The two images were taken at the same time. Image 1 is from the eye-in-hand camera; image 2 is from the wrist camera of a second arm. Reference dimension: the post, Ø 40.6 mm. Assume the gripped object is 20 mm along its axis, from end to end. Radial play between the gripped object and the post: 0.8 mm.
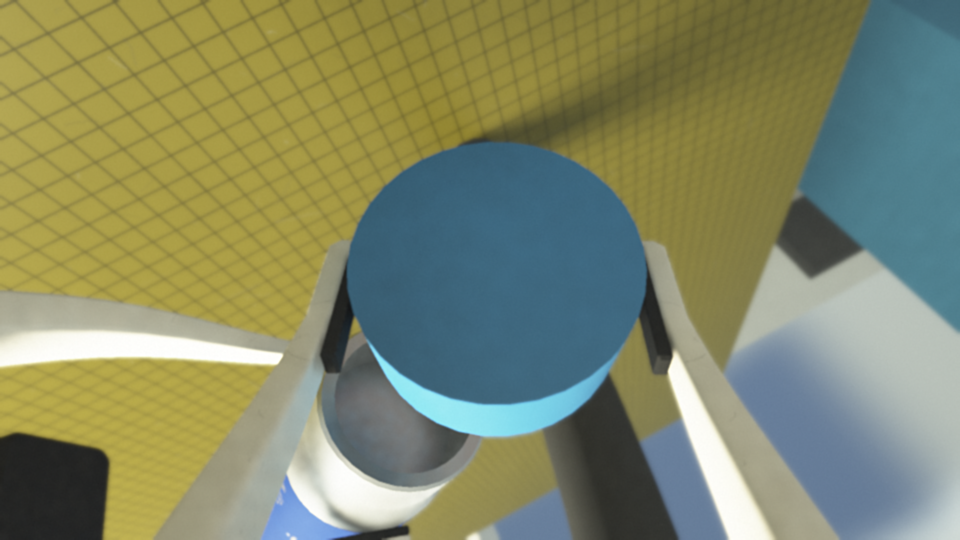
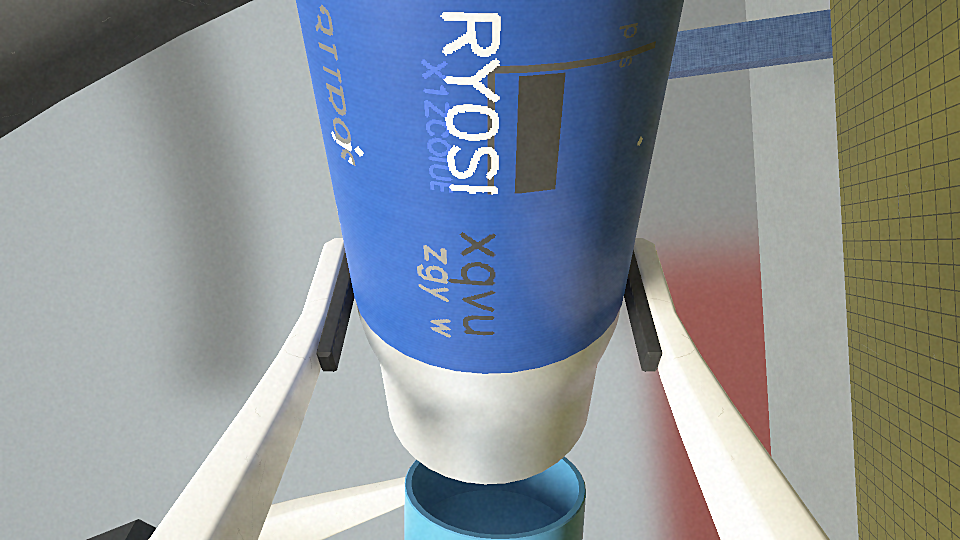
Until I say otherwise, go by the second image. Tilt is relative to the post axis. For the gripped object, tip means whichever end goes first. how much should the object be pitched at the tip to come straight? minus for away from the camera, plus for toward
+27°
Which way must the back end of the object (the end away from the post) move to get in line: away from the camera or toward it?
Away from the camera
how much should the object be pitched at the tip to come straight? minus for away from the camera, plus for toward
+27°
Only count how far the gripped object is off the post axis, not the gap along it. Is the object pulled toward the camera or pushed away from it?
pushed
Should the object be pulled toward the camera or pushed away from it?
pulled
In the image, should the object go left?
Yes
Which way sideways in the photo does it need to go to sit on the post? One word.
left
